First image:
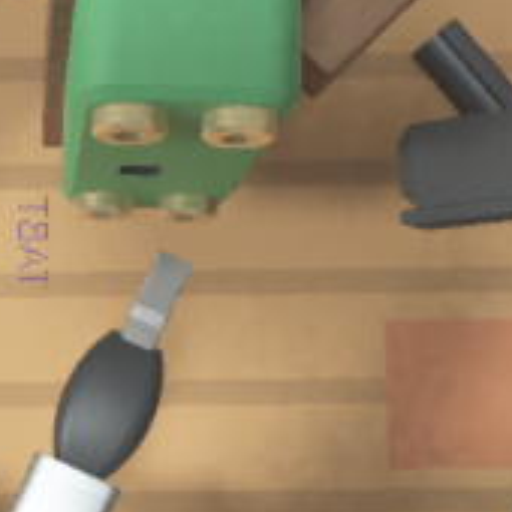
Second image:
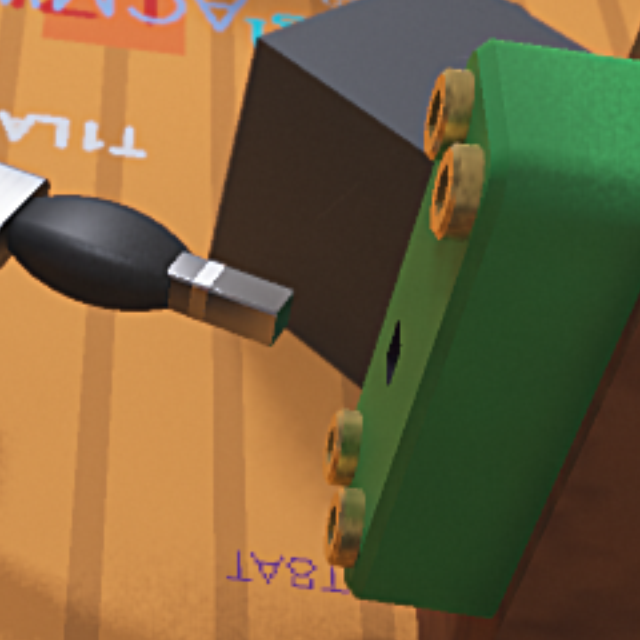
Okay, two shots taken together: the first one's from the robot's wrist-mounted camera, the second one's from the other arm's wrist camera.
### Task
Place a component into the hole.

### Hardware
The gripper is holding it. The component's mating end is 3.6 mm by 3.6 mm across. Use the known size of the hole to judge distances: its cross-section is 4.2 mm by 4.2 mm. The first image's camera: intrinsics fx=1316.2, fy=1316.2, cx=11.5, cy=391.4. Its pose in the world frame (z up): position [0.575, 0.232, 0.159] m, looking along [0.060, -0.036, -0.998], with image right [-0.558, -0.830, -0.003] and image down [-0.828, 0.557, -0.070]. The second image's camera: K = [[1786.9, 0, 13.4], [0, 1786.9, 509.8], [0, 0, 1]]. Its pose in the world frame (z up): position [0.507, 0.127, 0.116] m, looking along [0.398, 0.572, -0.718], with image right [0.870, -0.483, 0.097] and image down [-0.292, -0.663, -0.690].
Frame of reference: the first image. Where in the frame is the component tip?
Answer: (174, 258)

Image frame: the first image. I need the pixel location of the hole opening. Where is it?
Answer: (139, 170)

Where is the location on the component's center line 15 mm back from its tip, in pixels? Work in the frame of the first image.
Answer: (112, 394)

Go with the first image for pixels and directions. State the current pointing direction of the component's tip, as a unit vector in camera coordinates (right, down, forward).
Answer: [0.42, -0.91, 0.00]

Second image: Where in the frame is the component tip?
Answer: (282, 319)

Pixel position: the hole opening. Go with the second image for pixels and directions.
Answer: (393, 353)

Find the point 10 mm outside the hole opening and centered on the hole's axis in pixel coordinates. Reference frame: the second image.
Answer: (271, 335)

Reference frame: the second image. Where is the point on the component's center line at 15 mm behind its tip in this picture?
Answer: (112, 257)

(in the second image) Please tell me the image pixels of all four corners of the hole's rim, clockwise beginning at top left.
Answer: (398, 317), (400, 350), (387, 389), (386, 356)

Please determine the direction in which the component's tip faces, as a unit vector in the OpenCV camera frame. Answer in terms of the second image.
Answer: [0.87, 0.37, -0.32]

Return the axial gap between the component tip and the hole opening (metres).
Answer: 0.0100

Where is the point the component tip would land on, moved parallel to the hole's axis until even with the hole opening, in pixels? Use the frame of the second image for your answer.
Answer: (408, 337)

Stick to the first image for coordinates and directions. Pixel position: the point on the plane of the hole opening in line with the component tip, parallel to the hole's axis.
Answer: (176, 161)

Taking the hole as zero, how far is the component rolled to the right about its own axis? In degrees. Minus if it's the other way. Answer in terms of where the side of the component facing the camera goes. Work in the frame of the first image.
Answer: 0

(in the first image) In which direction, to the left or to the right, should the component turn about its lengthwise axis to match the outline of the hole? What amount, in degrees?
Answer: 0°

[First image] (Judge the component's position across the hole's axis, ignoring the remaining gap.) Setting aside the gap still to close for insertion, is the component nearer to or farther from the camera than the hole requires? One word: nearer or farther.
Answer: nearer

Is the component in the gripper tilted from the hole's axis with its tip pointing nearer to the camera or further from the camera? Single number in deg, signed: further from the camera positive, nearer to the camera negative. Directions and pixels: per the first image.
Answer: -1

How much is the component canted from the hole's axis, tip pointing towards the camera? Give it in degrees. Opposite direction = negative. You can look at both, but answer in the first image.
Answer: 1

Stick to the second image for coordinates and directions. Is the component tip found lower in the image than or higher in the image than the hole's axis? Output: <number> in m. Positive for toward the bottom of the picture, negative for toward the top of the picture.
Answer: -0.0014

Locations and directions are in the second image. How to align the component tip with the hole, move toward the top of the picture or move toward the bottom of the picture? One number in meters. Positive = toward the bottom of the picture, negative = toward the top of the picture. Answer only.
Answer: 0.0014
